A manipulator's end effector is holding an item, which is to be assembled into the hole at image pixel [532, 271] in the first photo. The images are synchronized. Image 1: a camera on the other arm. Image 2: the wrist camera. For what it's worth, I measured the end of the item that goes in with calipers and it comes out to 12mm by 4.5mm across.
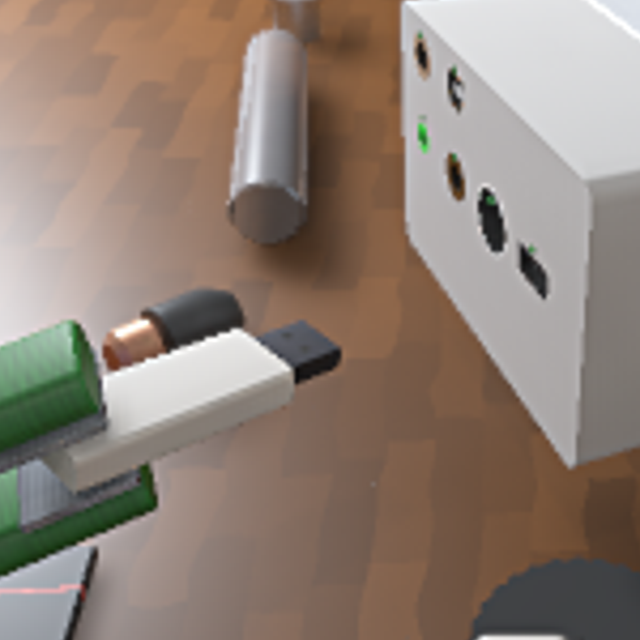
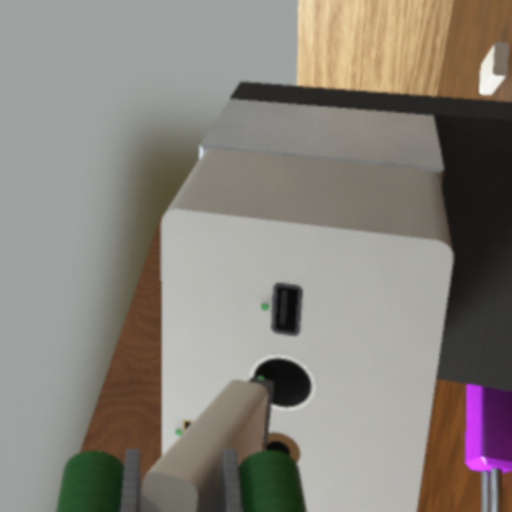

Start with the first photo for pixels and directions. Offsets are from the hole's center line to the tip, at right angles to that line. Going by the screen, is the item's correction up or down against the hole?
The correction is up on the screen.
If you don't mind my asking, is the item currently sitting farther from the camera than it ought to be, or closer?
closer
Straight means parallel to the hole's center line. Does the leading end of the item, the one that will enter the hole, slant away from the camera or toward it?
away
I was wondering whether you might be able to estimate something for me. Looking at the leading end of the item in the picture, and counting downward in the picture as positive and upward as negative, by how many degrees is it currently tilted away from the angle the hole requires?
-7°
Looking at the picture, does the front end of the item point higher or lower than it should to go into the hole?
higher
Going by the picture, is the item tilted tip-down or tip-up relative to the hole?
tip-up
